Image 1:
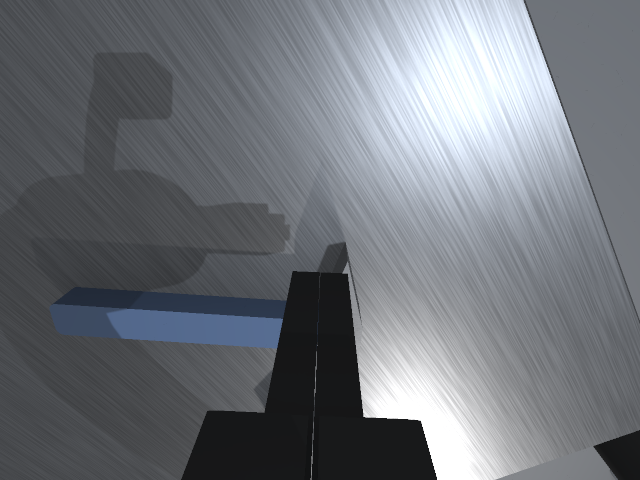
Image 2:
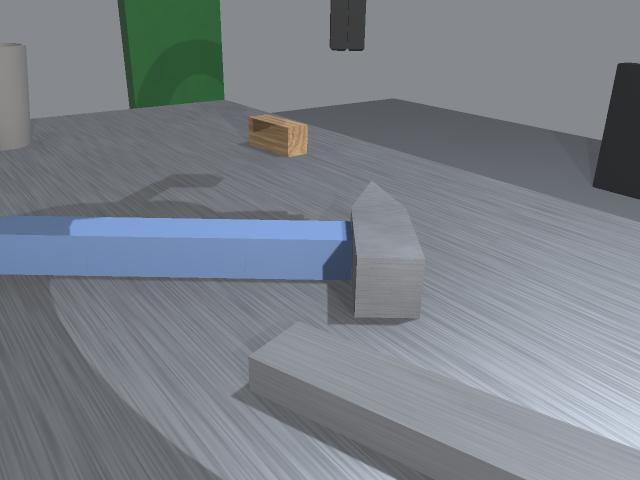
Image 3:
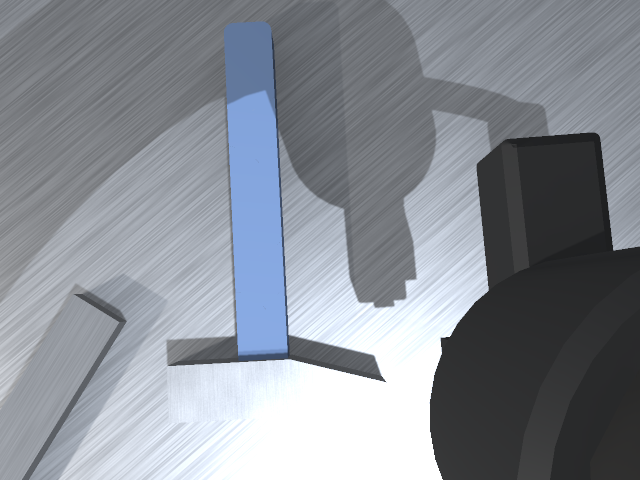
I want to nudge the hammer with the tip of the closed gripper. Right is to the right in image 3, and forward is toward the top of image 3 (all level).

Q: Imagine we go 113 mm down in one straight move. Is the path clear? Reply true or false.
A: false
